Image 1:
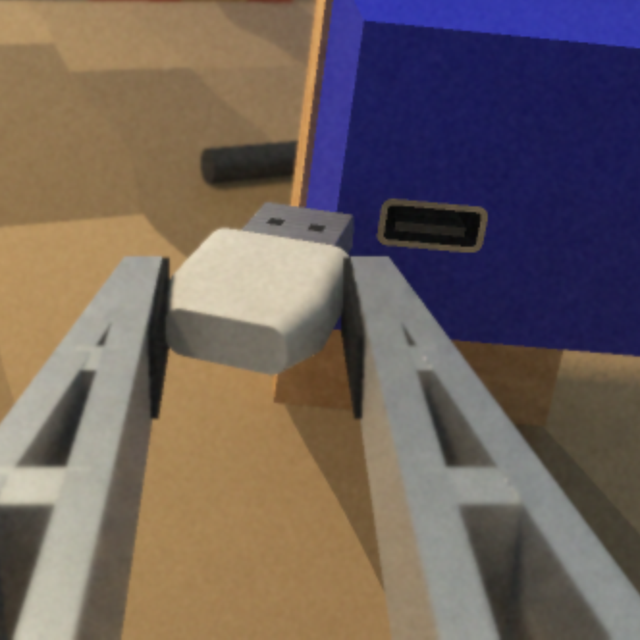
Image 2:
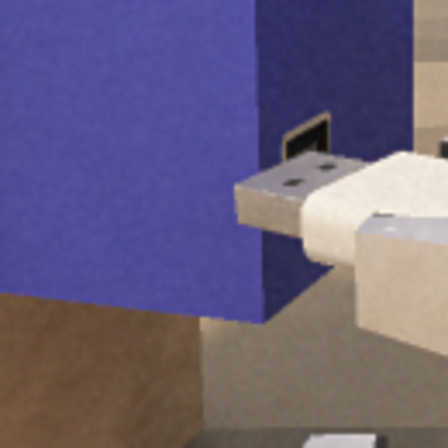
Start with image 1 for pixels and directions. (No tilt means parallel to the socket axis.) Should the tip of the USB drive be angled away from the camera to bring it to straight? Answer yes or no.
no
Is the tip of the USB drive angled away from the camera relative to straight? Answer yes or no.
yes
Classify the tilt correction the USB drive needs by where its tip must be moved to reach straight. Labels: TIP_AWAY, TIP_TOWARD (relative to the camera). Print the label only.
TIP_TOWARD
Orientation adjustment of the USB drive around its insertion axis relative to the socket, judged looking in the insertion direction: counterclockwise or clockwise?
clockwise
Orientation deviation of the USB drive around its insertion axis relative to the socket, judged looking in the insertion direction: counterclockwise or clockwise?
counterclockwise
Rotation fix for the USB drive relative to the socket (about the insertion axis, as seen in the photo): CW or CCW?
CW
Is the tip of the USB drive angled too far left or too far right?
Too far right
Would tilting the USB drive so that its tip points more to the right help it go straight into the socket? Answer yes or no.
no
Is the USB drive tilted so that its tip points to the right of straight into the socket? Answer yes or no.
yes
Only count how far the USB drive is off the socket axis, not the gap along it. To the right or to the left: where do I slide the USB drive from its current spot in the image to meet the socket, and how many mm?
To the right, 15.7 mm
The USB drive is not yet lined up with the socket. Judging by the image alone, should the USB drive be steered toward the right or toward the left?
Toward the right
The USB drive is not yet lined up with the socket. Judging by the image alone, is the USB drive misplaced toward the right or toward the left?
Toward the left
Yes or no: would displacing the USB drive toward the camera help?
No
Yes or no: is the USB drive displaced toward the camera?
Yes
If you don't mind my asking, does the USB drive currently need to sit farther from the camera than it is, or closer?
farther
